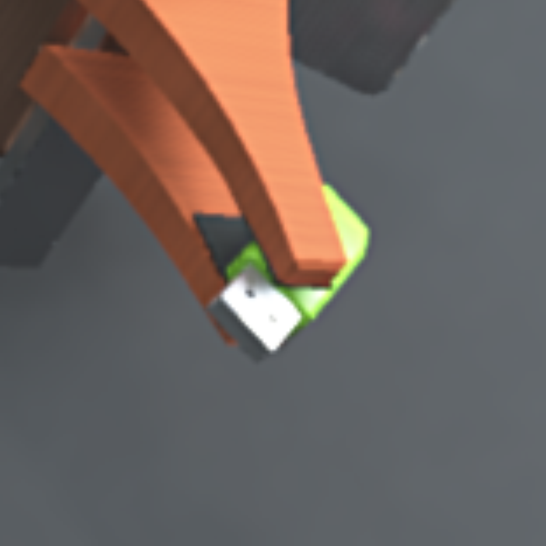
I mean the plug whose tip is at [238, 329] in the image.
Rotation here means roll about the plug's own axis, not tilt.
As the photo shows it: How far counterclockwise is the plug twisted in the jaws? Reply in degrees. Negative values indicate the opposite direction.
-10
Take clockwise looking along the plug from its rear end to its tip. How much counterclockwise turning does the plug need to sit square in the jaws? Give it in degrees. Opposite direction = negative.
-10
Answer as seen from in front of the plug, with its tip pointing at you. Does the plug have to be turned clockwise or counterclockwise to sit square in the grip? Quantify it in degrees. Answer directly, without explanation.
10° counterclockwise
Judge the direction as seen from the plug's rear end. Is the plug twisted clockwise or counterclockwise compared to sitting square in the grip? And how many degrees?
10° counterclockwise
